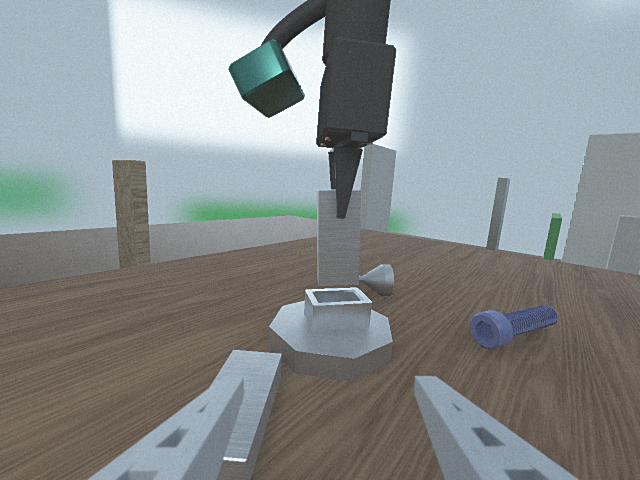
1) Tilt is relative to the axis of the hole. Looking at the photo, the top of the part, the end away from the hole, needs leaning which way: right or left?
right
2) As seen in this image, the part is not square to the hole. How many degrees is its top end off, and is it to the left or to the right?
3 degrees, to the left
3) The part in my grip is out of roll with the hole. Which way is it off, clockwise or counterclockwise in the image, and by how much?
Clockwise, by 9°.
